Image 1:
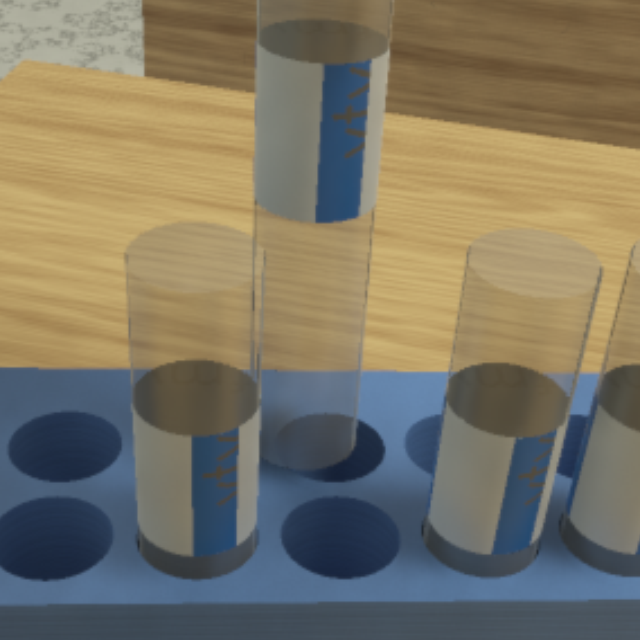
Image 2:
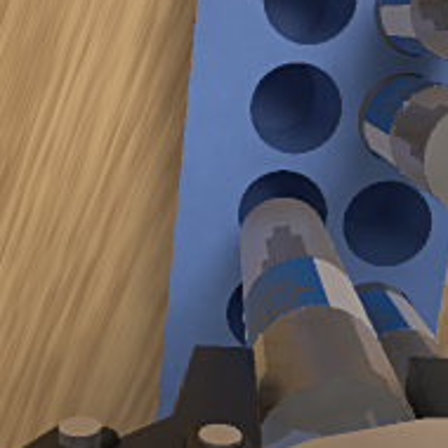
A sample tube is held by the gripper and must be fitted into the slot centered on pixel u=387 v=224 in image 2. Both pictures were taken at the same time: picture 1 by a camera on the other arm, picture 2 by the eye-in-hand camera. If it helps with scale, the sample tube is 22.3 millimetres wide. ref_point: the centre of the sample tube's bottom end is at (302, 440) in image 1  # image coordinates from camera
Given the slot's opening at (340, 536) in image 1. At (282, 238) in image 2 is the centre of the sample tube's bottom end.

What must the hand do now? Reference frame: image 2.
Move the sample tube 28 mm right and 3 mm toward the top of the picture. Then slide it straight in.

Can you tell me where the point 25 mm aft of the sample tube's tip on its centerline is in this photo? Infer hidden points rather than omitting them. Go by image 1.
(307, 338)

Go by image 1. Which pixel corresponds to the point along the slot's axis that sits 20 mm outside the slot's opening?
(348, 456)

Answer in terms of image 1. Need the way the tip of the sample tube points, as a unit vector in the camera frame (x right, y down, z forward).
[-0.05, 0.79, 0.61]

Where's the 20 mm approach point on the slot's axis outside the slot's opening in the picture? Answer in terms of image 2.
(406, 244)

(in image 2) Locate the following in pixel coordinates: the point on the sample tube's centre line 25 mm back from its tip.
(289, 266)

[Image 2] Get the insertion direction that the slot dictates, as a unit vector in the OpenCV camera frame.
[0.01, -0.23, 0.97]

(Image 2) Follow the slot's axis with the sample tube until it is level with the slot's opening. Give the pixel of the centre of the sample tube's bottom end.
(281, 236)

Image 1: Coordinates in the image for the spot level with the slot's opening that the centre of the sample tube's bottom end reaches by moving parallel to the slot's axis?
(301, 447)

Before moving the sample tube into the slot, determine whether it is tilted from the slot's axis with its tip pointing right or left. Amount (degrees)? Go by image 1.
right, 0.5°

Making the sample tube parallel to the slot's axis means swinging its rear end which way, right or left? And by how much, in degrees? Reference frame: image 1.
right, 0.5°

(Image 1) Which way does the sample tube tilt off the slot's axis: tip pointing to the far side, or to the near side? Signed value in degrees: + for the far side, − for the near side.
-1.9
